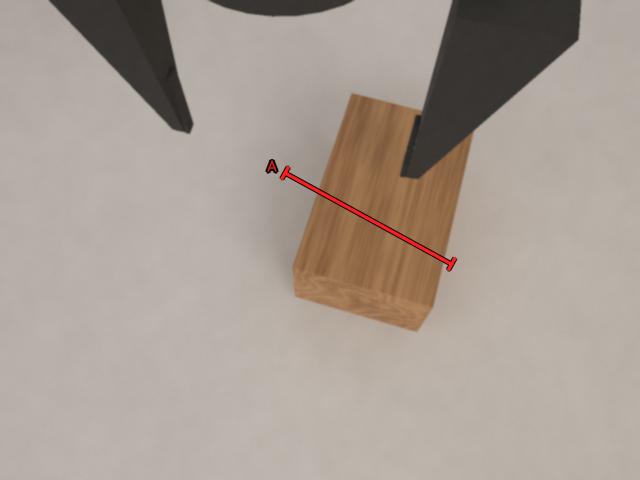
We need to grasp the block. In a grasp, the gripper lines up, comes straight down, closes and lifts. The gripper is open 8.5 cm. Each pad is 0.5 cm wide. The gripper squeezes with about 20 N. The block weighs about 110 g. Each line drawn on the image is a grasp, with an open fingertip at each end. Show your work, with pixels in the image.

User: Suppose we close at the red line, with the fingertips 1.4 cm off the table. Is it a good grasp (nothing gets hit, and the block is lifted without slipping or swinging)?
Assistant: Open fingertips: (285, 172) and (451, 264)
Way in: clear.
The fingers overlap it by 2.3 cm from their tips.
Width at the pads: 5.7 cm
Once gripped, the pads press on it about 15° from head-on.
Weight: about 110 g
Center of mass: (384, 211), 0.5 cm horizontally from the middle of where it's gripped
The pads can hold that.
Answer: Yes.
